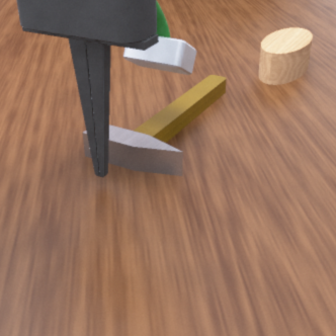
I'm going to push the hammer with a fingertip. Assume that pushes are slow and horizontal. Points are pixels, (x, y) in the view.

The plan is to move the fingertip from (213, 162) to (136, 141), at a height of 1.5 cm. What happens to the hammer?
It slides along with almost no turn.

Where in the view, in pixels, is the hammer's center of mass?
(134, 143)

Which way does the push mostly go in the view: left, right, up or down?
left
